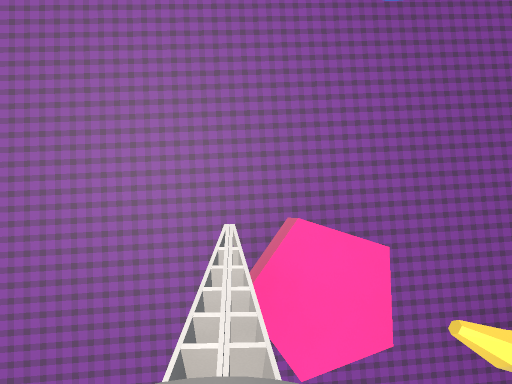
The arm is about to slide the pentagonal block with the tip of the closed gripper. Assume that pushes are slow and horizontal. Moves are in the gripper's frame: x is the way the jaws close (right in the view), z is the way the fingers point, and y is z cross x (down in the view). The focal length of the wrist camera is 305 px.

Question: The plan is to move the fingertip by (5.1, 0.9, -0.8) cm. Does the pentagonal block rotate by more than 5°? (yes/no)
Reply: yes
